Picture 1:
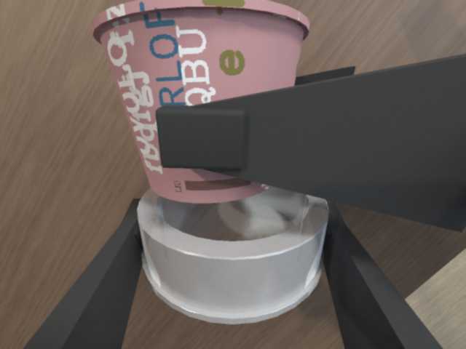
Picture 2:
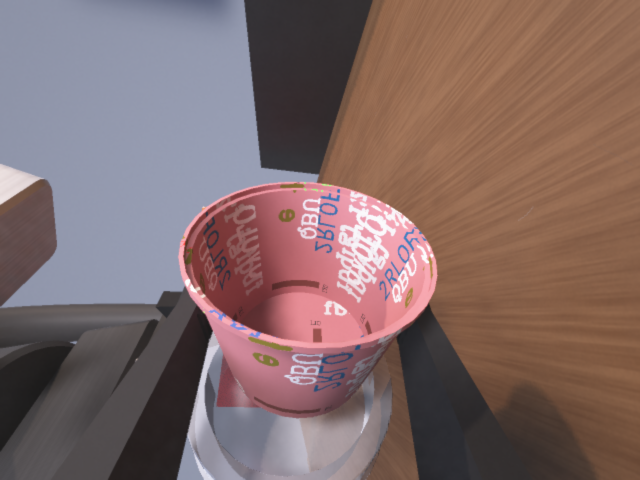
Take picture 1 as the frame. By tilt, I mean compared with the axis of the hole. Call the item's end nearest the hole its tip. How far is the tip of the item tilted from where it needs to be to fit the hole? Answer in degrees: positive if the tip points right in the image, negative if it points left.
+2°
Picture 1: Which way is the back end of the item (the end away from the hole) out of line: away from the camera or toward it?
Away from the camera
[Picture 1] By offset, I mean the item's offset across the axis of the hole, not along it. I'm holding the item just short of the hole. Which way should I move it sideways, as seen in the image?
Right.
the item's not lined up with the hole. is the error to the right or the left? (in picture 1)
to the left
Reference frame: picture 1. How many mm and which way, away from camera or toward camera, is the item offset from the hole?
3.1 mm away from the camera.
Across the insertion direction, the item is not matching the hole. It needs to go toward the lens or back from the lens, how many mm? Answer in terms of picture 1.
Toward the lens, 3.1 mm.
